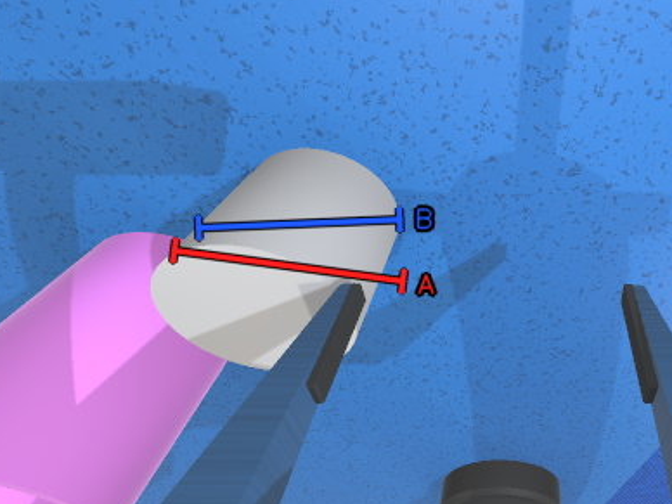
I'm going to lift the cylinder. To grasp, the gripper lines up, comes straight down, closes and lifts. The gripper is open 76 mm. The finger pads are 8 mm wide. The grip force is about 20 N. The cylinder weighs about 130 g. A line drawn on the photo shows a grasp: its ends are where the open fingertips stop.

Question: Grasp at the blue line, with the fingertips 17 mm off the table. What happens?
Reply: It's held firmly, and lifts cleanly.
